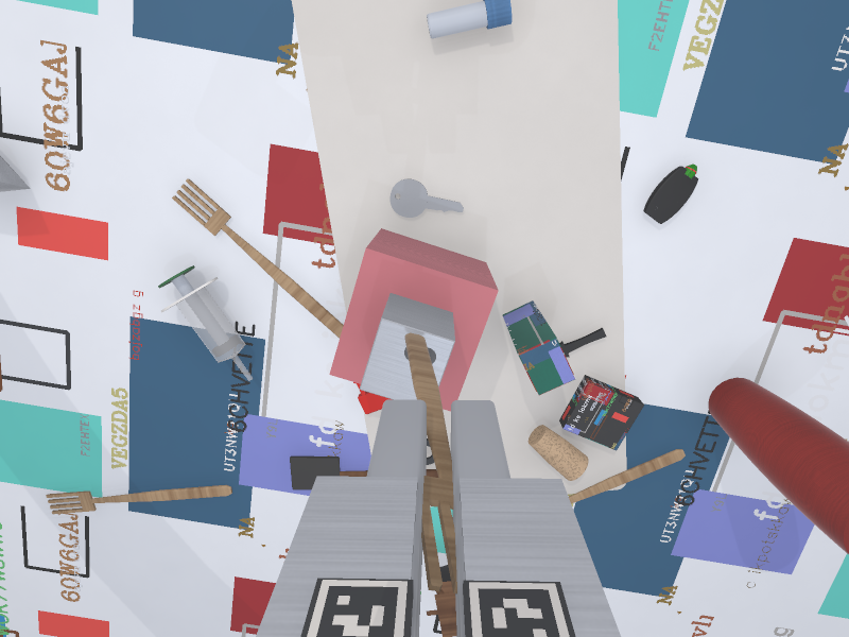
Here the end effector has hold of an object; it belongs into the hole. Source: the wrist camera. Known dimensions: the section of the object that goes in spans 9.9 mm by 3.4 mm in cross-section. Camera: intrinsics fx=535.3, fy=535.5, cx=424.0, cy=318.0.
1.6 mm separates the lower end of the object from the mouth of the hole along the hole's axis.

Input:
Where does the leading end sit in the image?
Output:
[414, 335]
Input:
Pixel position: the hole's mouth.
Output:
[420, 354]
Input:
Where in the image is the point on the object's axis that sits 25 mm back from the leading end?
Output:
[418, 354]
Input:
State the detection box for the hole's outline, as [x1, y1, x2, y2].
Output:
[404, 343, 436, 365]
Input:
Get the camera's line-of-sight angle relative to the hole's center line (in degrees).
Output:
21
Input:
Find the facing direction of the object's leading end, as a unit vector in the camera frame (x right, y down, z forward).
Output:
[-0.09, -0.30, 0.95]
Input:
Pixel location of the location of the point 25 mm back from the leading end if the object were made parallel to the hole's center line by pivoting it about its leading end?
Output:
[411, 354]
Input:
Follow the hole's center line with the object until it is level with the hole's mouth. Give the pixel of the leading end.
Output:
[414, 334]
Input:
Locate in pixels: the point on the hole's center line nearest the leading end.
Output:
[420, 355]
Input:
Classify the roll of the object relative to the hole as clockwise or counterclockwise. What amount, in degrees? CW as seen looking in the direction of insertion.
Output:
4° counterclockwise
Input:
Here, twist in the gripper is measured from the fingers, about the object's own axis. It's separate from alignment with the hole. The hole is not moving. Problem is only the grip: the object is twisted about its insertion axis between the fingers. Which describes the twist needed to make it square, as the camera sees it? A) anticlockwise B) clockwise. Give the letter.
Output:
A
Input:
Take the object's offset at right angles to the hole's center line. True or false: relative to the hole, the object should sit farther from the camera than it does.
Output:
True
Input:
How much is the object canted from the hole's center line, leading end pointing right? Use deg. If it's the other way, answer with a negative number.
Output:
-7
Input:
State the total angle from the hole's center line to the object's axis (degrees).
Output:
7
